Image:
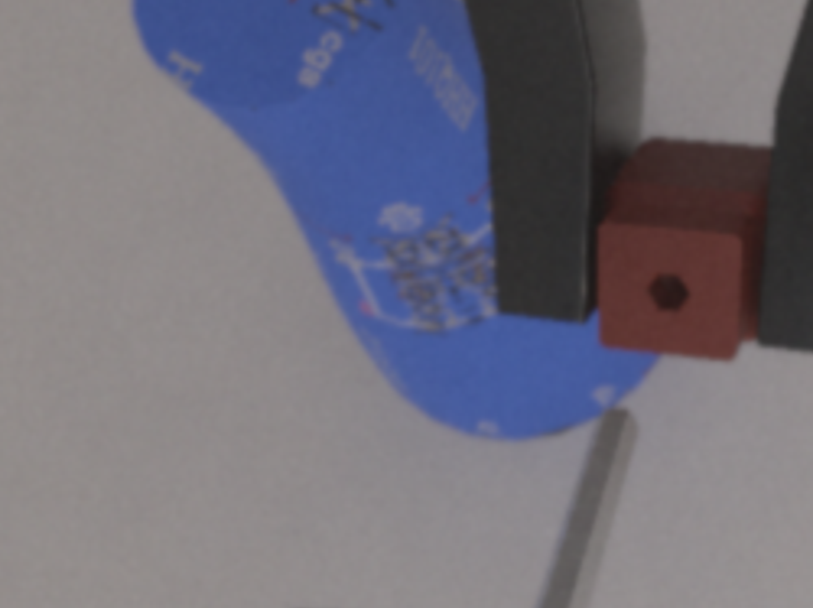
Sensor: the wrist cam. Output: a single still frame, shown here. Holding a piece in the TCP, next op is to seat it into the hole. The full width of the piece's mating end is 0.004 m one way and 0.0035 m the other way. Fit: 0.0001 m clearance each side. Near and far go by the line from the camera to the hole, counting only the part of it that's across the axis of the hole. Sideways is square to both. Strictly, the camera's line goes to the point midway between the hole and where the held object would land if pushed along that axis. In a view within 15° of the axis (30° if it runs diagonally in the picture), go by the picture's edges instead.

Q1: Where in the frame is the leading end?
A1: [618, 424]

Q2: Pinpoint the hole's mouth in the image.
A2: [667, 293]

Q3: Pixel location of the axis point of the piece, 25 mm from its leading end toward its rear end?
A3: [571, 574]

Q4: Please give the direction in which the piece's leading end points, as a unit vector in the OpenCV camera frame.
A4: [0.19, -0.46, 0.87]

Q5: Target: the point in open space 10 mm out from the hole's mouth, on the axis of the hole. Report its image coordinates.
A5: [645, 334]

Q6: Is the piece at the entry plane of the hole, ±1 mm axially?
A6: no

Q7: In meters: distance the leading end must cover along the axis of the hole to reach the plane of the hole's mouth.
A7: 0.0214 m

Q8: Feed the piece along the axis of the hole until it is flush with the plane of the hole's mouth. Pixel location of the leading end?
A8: [669, 326]

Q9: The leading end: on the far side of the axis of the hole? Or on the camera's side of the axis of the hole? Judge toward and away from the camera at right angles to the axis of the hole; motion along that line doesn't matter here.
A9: far side

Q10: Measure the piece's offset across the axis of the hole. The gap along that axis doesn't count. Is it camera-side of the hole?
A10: No.

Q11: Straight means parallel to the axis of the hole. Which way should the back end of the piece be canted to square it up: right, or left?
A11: It should be canted left.

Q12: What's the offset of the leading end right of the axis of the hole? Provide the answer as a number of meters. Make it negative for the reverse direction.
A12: 0.0017

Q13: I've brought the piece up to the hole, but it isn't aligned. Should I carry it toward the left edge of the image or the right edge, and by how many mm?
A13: The left edge, 1.7 mm
